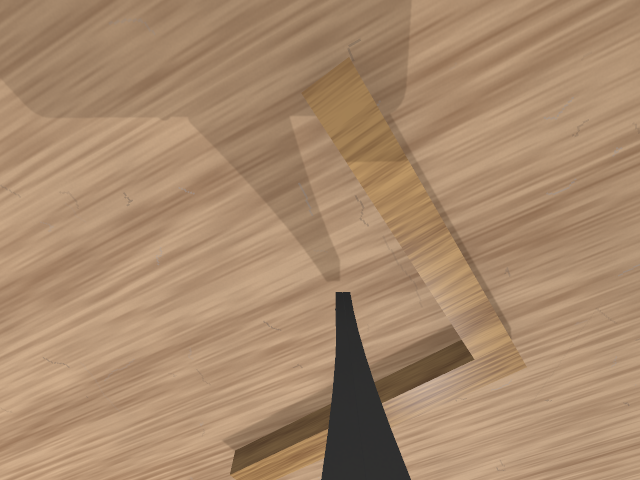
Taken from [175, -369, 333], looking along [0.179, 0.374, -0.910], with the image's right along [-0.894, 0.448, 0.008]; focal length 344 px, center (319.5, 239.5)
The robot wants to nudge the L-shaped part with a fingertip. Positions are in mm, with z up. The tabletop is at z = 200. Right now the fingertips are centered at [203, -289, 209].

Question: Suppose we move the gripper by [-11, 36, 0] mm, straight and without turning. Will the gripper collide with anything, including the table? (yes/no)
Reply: no

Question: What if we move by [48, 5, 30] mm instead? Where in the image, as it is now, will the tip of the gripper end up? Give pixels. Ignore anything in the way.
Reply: [238, 402]

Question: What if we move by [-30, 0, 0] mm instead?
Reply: [407, 271]

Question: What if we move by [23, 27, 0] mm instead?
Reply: [322, 360]
